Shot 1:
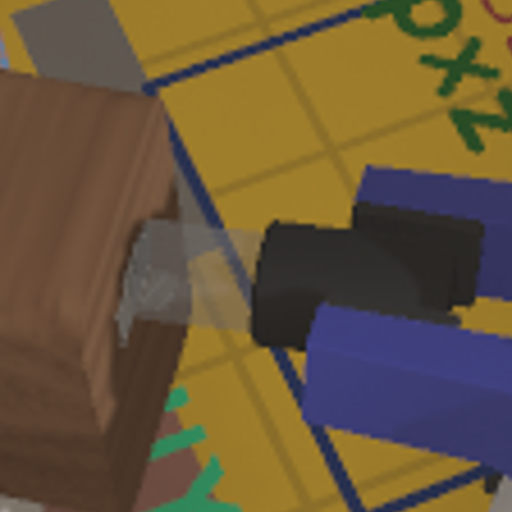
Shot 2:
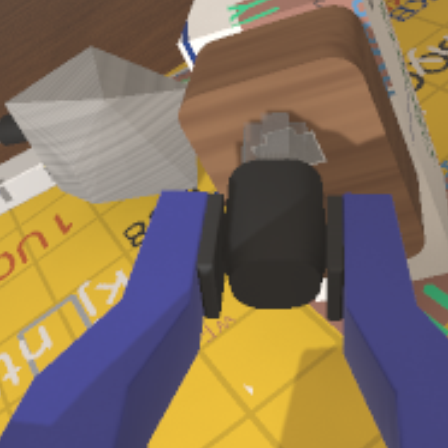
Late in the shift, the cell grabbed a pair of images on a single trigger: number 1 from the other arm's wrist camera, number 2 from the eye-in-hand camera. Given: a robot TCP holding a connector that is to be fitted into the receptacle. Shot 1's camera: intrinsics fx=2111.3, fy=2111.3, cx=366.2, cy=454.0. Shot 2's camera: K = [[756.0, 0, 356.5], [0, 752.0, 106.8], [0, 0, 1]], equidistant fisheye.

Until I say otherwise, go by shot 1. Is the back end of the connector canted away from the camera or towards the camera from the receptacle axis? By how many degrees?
Away, 2°
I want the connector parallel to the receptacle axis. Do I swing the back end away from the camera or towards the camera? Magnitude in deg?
Towards, 2°
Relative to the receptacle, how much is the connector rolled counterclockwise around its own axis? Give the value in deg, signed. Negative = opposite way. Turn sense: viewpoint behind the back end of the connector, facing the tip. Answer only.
-20
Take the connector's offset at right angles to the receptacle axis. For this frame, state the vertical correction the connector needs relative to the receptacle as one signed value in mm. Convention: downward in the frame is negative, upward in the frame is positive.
-2.9 mm
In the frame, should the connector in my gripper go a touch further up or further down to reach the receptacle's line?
down
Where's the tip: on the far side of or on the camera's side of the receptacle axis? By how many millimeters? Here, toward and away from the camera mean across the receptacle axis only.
Camera's side, 5.3 mm
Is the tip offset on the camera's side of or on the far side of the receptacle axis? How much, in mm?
Camera's side, 5.3 mm
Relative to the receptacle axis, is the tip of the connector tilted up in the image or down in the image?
Down
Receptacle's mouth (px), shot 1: (133, 289)
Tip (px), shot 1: (141, 267)
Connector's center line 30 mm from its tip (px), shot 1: (381, 297)
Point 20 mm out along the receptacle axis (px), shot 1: (287, 319)
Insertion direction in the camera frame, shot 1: [-0.98, -0.19, 0.11]
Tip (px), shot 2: (275, 136)
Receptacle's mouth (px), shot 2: (288, 154)
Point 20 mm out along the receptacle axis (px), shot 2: (281, 224)
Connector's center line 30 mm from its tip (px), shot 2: (275, 246)
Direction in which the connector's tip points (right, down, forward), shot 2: [-0.08, -0.55, 0.83]
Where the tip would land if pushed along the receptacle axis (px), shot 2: (276, 131)
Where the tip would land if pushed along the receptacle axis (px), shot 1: (128, 265)
